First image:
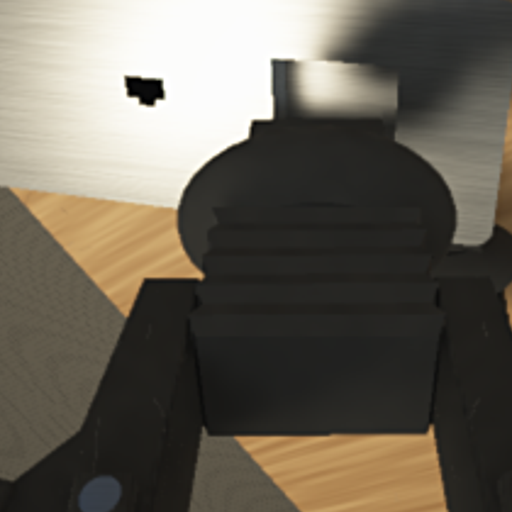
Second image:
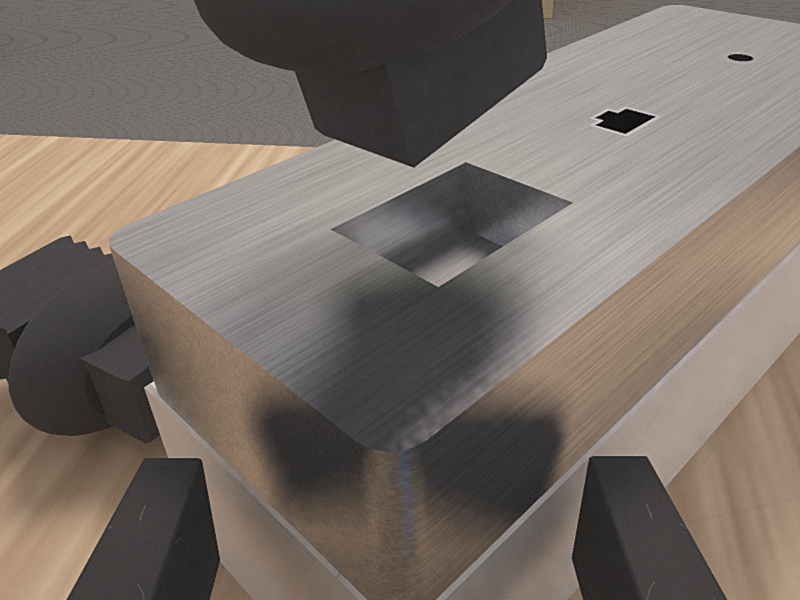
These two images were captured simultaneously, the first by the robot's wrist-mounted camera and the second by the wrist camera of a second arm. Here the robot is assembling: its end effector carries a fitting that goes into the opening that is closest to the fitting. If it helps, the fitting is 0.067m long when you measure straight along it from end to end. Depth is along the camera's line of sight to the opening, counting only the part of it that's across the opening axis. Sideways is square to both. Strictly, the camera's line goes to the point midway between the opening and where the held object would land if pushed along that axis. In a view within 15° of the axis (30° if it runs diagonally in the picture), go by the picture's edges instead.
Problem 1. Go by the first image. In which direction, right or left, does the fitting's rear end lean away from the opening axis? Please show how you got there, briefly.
Tip at [316, 155]
50 mm back along its center line: [317, 306]
If it were straight, that would be at [254, 291]
The difference has a component of 63.0 px right
At about 5.68 px/mm, that's 63.0 / 5.68 = 11.1 mm
Its rear end leans asin(11.1 / 50) = 13° that way, so its tip points left
=> Right
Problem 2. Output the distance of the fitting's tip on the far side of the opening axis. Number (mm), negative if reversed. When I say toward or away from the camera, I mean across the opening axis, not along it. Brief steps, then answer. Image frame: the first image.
The first image: tip at [316, 155], opening at [332, 104]
The second image: tip at [432, 102], opening at [454, 215]
Let g be the gap along the axis, d the offset away from the first image's camera, and s the offset to the right in the first image
s ≈ 1.5 mm
In the first image it looks 12.6 mm out along the axis: 0.46 g + 0.89 d - 0.01 s = 12.6
In the second image it looks 17.5 mm out along the axis: 0.87 g + 0.44 d - 0.22 s = 17.5
Solving: g = 18.0 mm, d = 4.8 mm
=> 4.8
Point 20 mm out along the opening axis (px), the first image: [316, 140]
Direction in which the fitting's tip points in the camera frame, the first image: [0.00, -0.49, 0.87]
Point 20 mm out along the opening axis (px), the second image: [455, 97]
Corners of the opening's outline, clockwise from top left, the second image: [330, 229], [465, 162], [573, 202], [438, 286]
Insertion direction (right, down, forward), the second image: [0.04, 0.81, 0.59]
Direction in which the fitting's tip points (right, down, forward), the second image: [0.23, 0.71, 0.67]
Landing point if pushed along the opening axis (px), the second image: [433, 205]
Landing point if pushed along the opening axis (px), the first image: [331, 122]
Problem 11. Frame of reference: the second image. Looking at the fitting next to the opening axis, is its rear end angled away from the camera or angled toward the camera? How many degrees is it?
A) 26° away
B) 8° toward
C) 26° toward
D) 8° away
B
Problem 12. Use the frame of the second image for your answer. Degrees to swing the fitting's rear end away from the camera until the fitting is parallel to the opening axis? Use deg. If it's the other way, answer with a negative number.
8
